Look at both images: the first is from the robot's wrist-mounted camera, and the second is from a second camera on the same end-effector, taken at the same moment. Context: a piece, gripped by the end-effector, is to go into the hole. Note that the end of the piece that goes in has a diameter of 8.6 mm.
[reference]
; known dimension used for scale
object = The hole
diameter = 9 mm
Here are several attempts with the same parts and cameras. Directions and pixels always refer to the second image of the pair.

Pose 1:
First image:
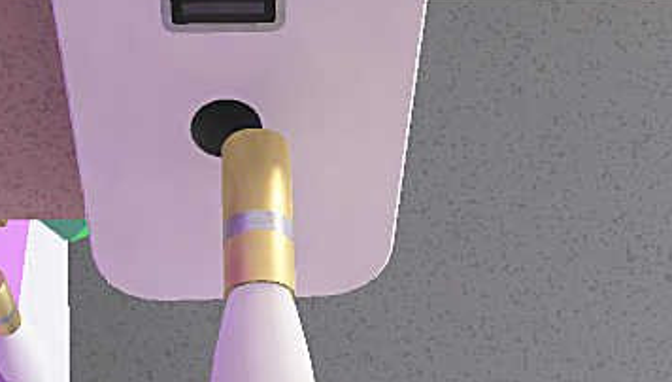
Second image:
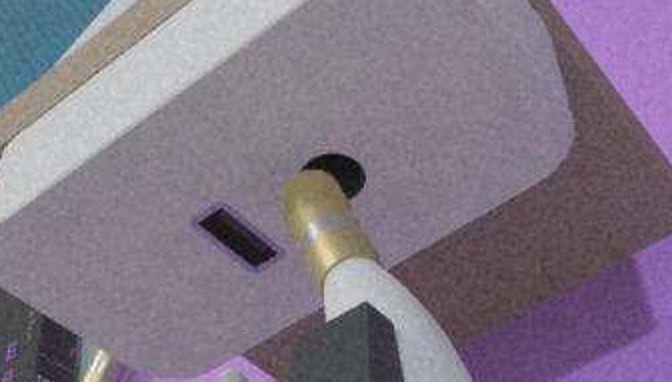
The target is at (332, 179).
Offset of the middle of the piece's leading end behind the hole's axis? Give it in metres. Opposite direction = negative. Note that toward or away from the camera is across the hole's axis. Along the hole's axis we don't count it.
-0.0019

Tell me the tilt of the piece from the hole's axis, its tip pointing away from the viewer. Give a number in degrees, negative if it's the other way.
10

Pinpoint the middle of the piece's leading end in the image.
(308, 196)

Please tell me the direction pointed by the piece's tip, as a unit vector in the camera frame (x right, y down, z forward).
[-0.33, -0.61, 0.72]

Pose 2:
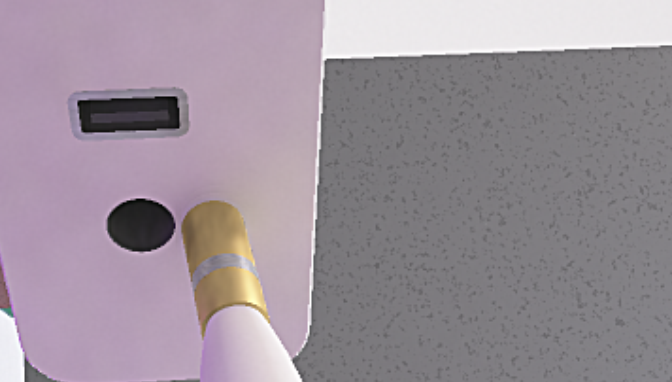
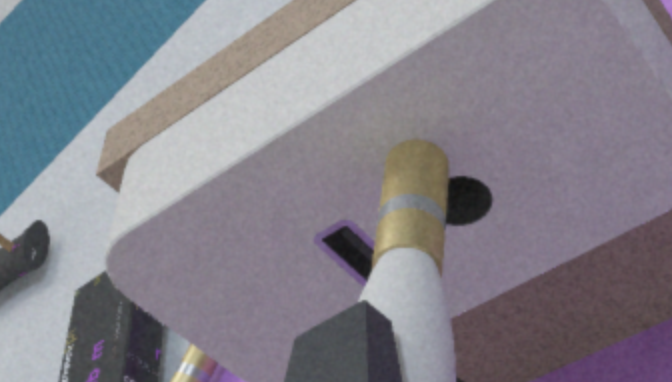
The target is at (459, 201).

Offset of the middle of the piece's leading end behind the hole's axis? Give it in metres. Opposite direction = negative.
-0.0080

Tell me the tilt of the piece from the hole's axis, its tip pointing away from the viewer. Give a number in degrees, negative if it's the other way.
3

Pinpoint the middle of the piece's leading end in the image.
(417, 164)

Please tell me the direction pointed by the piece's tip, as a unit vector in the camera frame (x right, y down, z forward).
[0.06, -0.73, 0.68]

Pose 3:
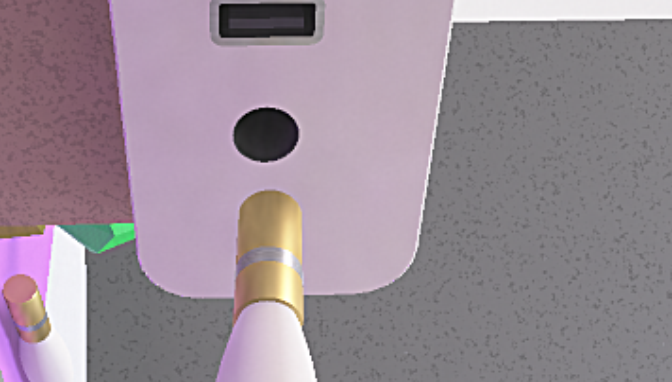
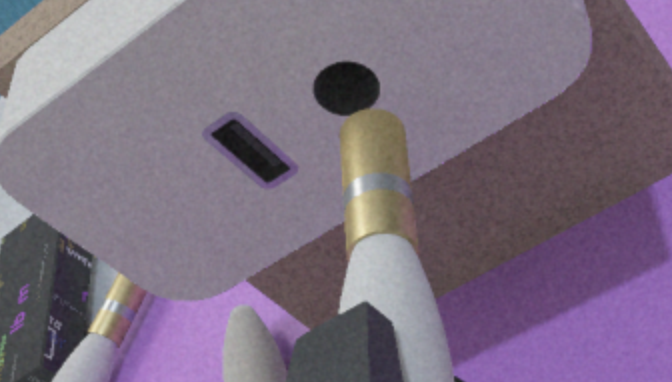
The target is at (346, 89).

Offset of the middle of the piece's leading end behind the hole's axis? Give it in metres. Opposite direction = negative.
-0.0023

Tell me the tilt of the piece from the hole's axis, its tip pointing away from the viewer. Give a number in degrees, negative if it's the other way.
-4

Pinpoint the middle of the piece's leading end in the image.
(372, 132)

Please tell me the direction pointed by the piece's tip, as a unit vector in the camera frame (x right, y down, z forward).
[-0.09, -0.81, 0.58]

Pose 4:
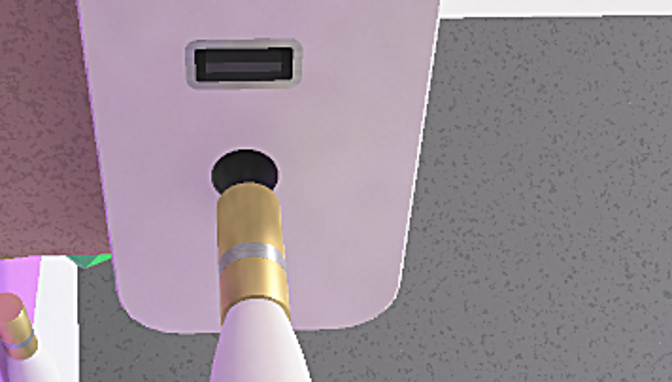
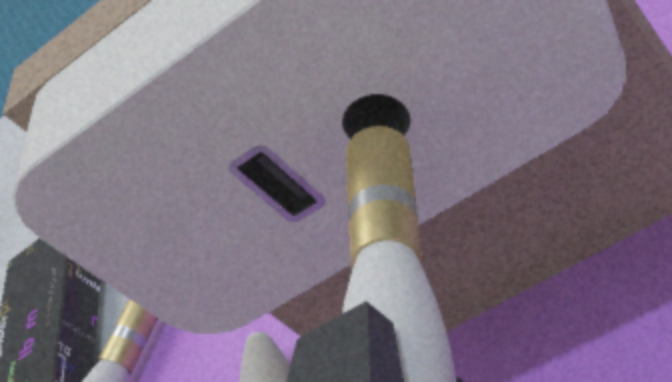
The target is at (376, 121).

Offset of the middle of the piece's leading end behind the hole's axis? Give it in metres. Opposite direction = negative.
-0.0001

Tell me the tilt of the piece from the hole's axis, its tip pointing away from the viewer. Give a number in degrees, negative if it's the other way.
0

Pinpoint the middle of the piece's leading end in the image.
(378, 150)

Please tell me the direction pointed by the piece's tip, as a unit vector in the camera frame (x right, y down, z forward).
[-0.07, -0.76, 0.64]
